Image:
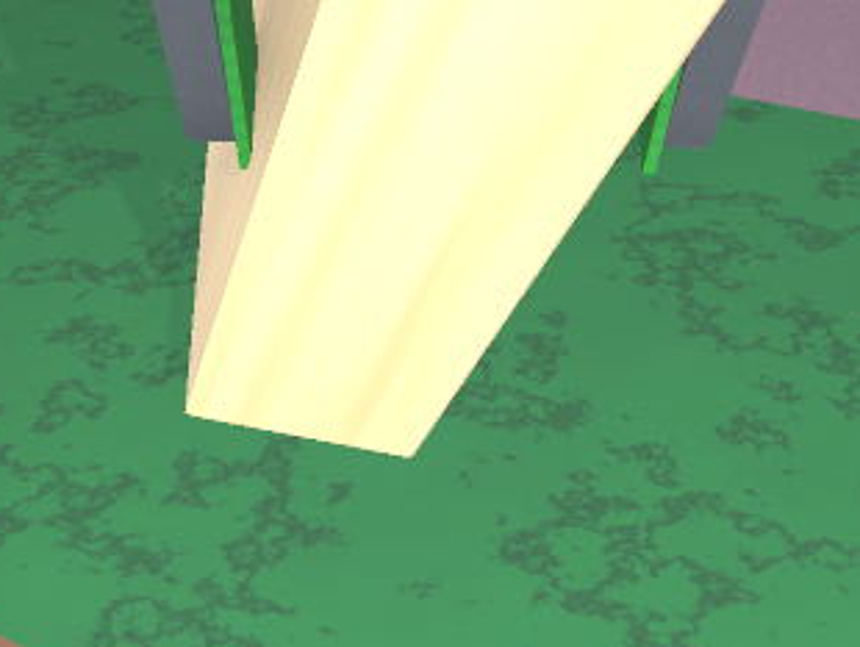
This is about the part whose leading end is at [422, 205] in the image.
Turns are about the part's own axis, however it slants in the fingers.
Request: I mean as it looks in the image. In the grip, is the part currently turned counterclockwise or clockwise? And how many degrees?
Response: Clockwise, 19.0 degrees

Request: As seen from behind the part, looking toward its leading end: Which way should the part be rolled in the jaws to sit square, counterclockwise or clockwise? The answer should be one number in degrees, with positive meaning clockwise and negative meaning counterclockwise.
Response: 19.0
